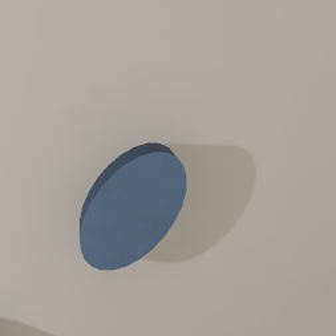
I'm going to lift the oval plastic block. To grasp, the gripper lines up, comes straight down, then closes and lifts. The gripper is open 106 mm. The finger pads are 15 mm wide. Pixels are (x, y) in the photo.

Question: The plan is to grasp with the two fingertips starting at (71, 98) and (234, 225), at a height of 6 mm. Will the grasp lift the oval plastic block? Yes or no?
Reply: Yes
